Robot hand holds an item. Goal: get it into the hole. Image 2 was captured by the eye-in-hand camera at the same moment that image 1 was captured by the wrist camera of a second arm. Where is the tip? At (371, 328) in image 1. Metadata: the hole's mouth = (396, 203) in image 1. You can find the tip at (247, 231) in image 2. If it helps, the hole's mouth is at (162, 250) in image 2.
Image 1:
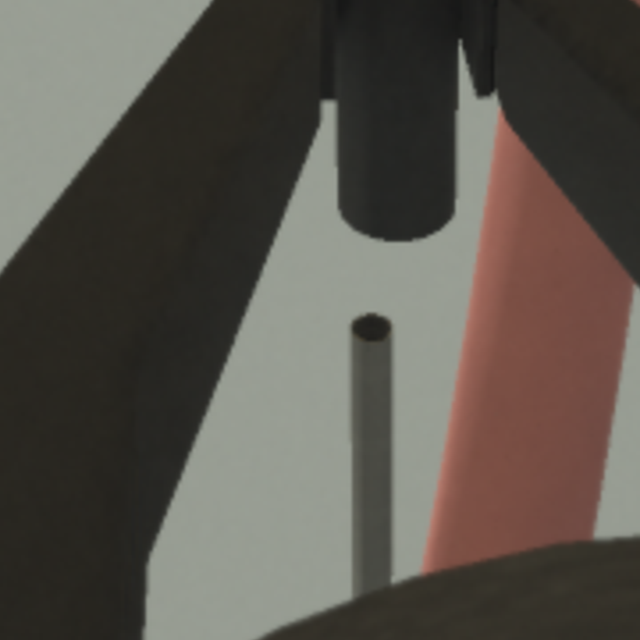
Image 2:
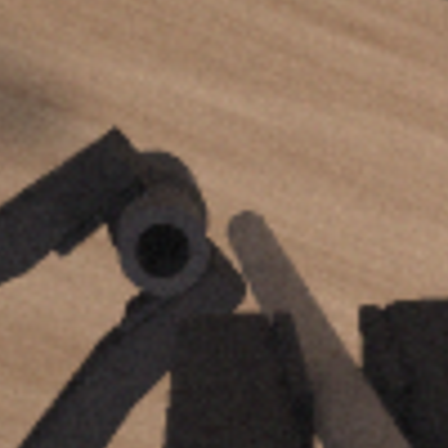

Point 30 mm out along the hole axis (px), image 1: (397, 412)
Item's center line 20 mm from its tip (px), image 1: (372, 449)
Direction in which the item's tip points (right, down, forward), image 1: [-0.04, -0.86, -0.51]
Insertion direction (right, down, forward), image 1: [-0.04, -0.86, -0.51]
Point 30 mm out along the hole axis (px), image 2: (168, 279)
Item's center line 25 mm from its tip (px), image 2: (261, 257)
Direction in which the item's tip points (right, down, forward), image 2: [-0.01, -0.17, 0.99]
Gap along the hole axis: 27.3 mm
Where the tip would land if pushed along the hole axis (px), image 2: (235, 209)
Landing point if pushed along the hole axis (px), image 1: (369, 141)
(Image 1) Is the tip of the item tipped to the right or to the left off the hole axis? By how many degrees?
0°
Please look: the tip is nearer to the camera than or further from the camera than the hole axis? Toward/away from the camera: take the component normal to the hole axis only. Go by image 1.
Further
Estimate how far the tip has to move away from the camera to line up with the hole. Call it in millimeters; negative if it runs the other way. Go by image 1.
-10.9
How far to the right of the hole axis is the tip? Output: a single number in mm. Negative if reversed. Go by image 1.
-2.9
